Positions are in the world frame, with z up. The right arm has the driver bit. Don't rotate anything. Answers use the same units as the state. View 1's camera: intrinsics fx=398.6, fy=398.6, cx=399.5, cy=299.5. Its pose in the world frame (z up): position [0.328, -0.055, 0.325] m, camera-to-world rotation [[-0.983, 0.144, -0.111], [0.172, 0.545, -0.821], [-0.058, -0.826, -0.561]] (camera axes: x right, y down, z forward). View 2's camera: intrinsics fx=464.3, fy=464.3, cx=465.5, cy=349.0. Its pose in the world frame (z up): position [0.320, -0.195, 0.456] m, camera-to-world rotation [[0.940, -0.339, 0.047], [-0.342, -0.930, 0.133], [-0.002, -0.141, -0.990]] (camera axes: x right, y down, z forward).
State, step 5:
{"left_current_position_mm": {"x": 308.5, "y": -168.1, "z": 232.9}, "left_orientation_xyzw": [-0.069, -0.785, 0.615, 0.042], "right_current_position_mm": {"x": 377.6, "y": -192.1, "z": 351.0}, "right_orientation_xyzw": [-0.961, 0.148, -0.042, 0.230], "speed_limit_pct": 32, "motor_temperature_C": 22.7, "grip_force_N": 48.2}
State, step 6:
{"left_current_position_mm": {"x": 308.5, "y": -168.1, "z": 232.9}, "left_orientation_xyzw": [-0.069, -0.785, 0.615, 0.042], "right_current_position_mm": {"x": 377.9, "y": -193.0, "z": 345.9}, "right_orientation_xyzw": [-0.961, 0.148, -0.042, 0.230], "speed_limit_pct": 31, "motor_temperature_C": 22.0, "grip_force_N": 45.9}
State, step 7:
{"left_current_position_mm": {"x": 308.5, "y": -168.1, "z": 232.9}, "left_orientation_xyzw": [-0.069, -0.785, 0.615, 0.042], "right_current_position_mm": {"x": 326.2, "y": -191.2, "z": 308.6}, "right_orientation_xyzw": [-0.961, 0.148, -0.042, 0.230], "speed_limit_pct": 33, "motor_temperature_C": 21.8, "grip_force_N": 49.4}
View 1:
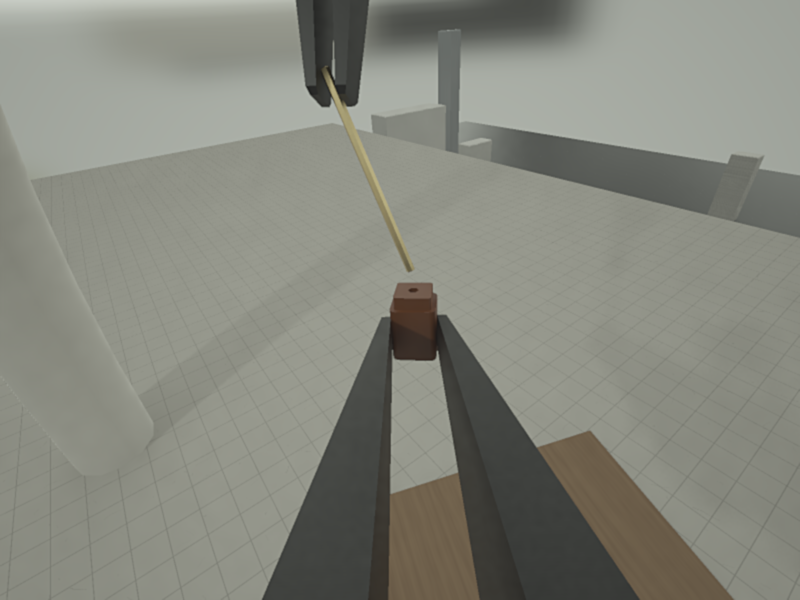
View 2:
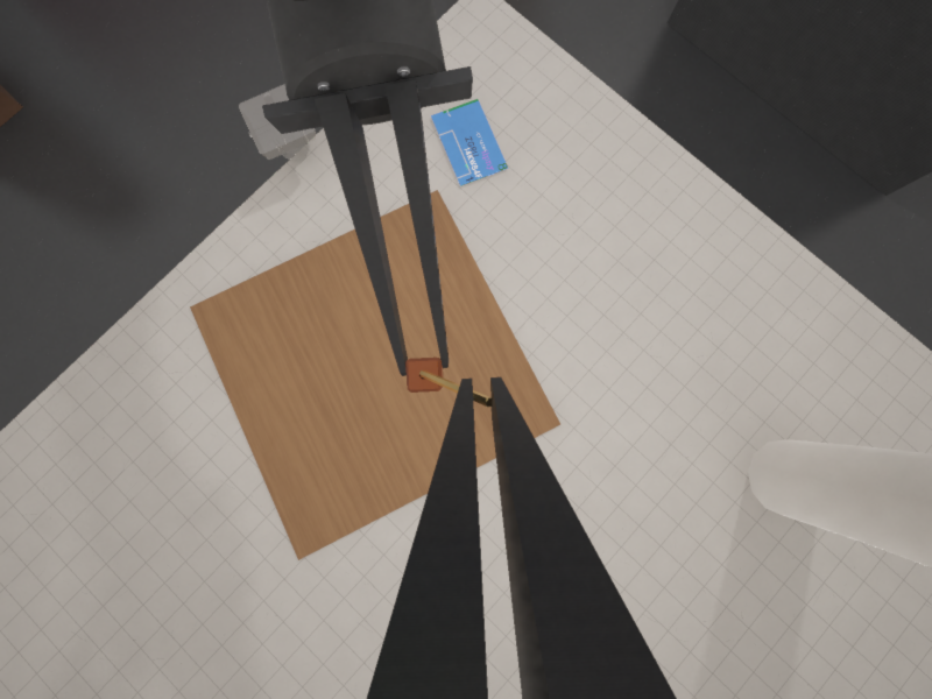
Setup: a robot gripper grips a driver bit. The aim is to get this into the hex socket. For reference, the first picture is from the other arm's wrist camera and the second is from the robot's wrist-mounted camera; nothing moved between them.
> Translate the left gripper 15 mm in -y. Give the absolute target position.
{"x": 308.5, "y": -183.1, "z": 232.9}
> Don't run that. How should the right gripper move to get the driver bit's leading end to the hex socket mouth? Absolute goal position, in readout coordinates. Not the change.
{"x": 325.7, "y": -191.1, "z": 300.7}
